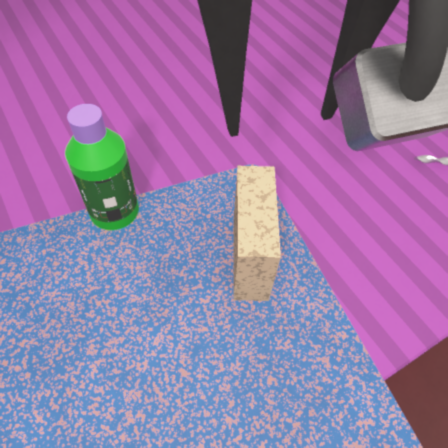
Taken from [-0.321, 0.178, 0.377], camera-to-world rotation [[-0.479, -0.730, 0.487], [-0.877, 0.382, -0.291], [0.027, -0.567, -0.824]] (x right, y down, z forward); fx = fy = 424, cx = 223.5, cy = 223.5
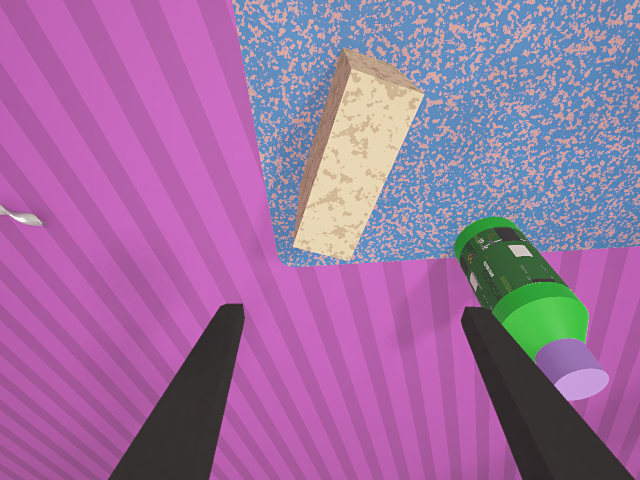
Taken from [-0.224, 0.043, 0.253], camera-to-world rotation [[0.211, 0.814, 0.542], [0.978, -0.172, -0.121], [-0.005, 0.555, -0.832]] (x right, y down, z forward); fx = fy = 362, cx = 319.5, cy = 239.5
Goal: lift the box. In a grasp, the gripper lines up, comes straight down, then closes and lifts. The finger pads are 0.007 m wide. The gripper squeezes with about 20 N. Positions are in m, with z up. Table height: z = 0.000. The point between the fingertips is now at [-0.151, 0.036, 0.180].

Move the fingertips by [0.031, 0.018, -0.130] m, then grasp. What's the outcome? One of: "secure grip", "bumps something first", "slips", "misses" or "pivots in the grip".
bumps something first

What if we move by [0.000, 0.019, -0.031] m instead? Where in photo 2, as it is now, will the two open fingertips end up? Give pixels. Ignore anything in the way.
[313, 238] and [491, 240]

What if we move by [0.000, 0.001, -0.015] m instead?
[255, 275] and [449, 278]

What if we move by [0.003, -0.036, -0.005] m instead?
[138, 324] and [337, 327]

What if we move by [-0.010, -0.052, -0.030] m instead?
[108, 251] and [283, 253]
